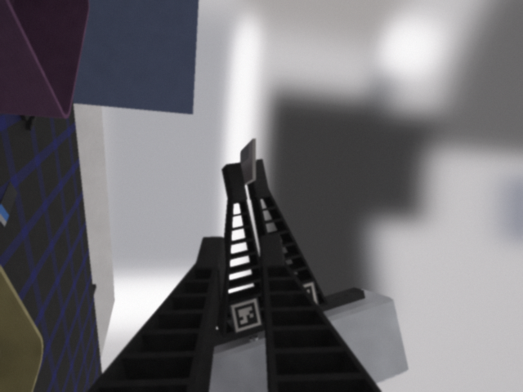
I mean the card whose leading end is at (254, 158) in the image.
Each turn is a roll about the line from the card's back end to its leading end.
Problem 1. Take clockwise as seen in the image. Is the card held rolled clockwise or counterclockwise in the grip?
Clockwise
